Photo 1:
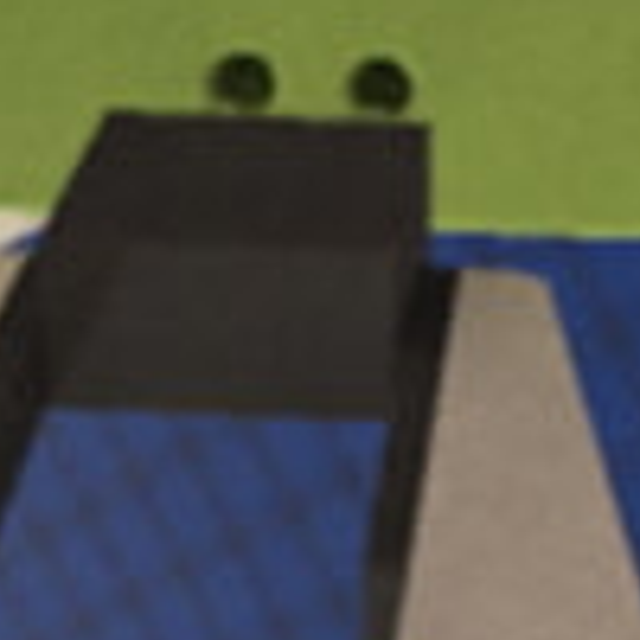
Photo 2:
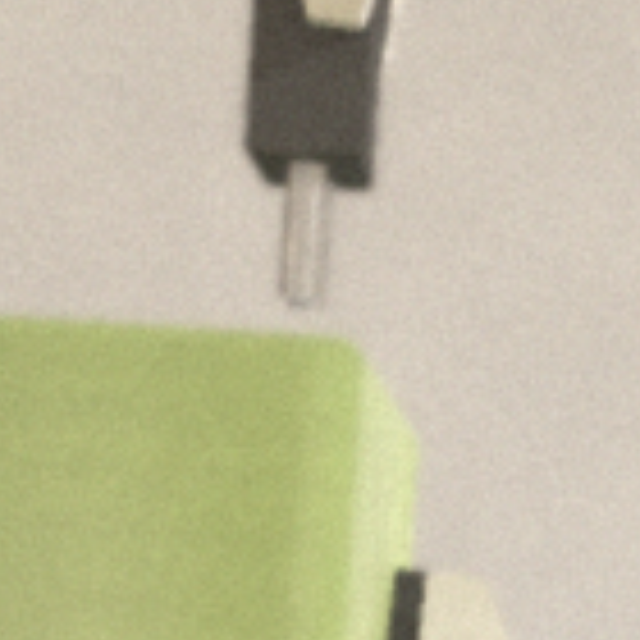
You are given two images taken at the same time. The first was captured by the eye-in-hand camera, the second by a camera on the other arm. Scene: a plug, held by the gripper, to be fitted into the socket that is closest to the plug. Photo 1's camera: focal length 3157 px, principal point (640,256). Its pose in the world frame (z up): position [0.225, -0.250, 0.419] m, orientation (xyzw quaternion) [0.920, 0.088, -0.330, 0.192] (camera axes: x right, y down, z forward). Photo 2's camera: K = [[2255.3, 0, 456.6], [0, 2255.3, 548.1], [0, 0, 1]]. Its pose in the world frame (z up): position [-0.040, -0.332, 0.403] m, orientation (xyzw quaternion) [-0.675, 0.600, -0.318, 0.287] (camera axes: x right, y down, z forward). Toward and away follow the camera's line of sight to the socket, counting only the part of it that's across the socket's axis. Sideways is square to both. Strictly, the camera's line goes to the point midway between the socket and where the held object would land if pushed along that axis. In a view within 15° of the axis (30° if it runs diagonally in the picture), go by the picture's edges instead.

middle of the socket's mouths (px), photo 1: (311,87)
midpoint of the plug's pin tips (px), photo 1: (294,131)
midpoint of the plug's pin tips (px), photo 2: (302,303)
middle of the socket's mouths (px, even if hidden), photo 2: (300,416)
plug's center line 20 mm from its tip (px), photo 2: (318,47)
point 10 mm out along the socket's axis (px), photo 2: (307,288)
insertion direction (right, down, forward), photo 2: [-0.06, 1.00, 0.01]
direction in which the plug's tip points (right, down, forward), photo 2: [-0.06, 1.00, 0.01]
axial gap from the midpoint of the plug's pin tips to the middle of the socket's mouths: 0.009 m
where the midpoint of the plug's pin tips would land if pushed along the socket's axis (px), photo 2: (296,416)
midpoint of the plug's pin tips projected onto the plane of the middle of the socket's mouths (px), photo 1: (312,82)
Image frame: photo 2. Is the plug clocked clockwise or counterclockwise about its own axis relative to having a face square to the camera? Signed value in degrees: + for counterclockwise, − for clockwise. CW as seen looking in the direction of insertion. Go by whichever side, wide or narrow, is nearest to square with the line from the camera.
-5
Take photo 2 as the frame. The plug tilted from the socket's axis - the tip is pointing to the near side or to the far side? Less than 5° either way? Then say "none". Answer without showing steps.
none
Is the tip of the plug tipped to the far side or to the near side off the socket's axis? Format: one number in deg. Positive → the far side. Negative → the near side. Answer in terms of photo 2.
0
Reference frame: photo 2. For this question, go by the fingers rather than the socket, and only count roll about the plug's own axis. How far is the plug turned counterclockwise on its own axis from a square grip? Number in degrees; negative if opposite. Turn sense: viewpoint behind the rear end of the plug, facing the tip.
0
